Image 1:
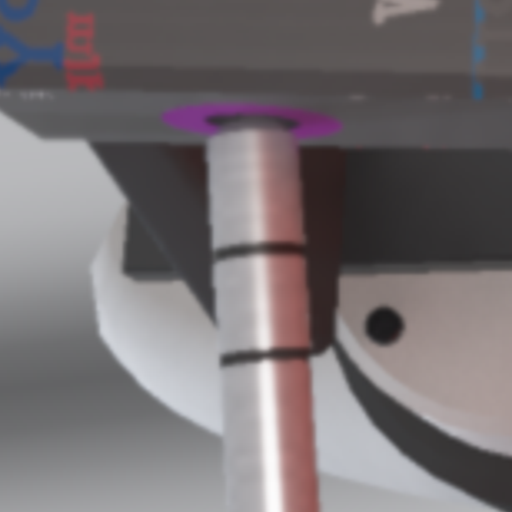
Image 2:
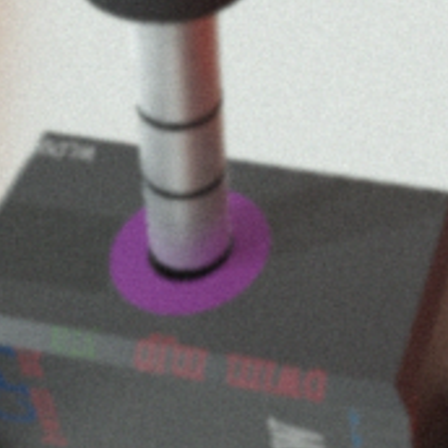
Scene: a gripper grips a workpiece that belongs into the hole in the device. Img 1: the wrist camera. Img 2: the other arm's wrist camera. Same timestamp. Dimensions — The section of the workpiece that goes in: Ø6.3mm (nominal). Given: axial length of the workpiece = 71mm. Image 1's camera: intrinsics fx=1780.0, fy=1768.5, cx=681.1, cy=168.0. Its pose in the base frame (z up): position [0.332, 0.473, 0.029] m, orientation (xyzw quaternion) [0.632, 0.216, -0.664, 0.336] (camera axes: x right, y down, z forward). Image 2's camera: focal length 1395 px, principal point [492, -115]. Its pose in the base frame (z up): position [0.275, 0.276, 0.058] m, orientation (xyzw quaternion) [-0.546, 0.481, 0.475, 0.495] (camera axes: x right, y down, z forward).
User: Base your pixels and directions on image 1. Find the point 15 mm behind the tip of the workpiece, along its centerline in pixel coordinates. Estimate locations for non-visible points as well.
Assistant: [263, 331]

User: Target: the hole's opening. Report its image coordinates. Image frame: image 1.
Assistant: [252, 122]

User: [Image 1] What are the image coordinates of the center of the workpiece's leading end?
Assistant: [252, 126]

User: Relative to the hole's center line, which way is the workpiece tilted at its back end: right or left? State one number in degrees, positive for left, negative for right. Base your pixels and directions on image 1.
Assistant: -6

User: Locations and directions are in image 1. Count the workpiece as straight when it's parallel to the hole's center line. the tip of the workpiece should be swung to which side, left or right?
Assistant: right

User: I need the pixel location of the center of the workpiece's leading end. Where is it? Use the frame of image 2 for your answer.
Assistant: [190, 243]

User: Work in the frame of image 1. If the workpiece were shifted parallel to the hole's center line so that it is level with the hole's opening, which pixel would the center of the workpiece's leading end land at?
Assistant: [252, 121]

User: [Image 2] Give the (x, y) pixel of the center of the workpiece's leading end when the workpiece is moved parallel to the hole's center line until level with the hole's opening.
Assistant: [191, 246]

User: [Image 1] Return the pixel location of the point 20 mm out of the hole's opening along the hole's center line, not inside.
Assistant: [239, 397]

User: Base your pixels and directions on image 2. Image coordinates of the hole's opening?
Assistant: [190, 248]

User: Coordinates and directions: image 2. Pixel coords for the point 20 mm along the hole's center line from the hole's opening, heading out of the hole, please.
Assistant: [149, 68]

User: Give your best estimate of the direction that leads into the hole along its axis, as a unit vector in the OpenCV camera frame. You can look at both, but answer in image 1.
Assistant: [0.01, -0.99, 0.17]

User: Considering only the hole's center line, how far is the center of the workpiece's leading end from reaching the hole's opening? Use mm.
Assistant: 0 mm

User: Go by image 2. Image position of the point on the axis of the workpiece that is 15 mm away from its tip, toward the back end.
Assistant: [181, 114]
